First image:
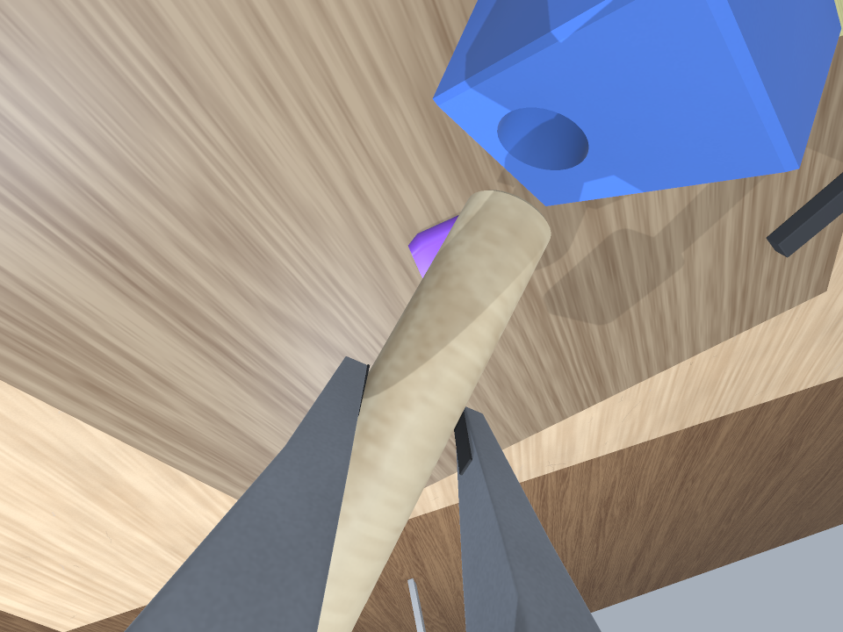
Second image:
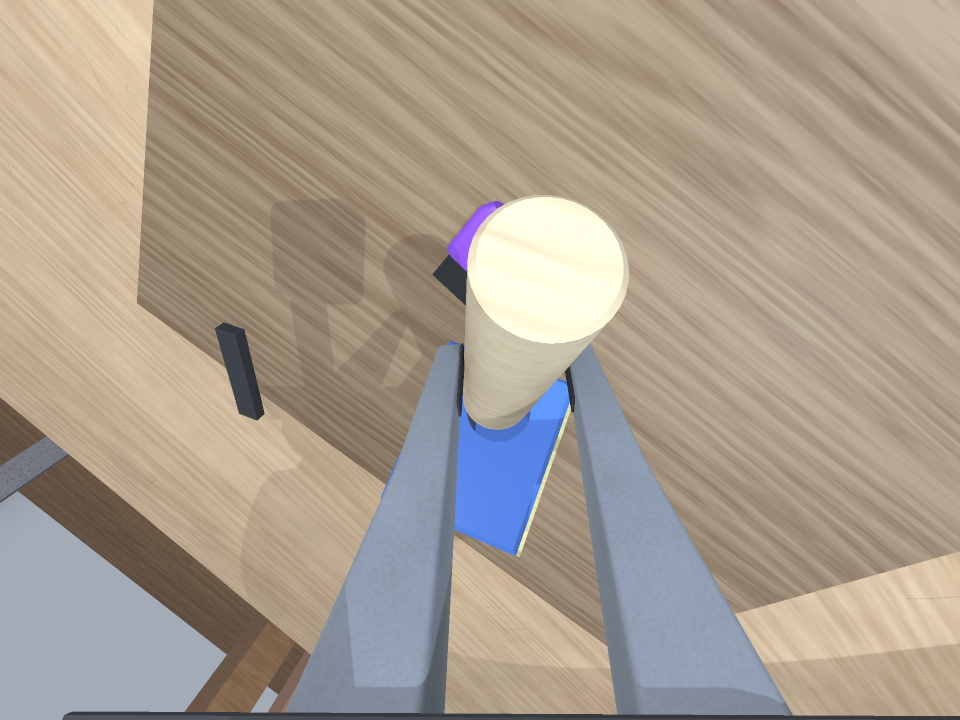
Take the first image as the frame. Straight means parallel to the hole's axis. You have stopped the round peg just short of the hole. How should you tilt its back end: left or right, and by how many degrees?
Right, 6°

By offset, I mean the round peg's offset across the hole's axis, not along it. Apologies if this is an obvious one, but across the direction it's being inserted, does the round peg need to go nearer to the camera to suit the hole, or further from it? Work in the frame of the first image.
further

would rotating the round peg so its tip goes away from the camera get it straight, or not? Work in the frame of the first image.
no

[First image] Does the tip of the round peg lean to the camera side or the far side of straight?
It leans to the far side, by 6°.

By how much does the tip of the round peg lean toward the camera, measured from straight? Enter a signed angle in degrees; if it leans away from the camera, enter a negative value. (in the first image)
-6°
